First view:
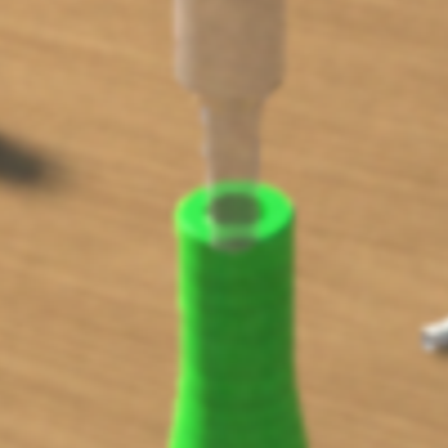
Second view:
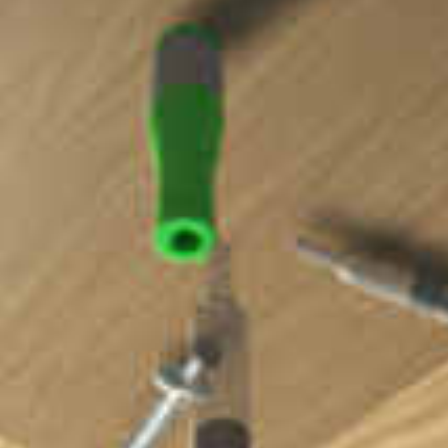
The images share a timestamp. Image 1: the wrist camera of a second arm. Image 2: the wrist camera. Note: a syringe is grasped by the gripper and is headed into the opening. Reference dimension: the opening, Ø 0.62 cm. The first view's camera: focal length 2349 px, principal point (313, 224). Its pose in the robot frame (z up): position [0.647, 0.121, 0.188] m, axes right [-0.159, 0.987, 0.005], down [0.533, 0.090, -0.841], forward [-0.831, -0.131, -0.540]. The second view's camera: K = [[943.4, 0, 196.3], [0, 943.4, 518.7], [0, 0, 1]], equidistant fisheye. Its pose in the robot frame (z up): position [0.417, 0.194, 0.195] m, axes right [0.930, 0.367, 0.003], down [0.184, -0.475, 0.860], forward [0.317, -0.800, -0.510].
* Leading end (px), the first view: (233, 239)
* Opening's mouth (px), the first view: (236, 209)
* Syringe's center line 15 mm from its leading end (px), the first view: (231, 100)
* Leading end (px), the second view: (217, 248)
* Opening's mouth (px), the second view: (185, 241)
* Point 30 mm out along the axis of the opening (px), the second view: (185, 367)
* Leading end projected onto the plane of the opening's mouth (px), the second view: (217, 247)
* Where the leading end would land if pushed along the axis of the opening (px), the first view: (233, 243)
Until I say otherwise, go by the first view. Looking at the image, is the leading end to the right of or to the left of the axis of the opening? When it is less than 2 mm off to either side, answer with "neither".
neither
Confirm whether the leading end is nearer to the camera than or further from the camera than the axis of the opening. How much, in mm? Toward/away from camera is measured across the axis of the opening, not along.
5.9 mm nearer
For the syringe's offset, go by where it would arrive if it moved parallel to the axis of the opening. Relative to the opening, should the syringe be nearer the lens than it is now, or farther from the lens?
Farther
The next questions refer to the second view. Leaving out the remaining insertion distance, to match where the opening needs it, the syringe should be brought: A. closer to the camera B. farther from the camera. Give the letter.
A
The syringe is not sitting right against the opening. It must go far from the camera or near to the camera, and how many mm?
Near to the camera, by 1.4 mm.
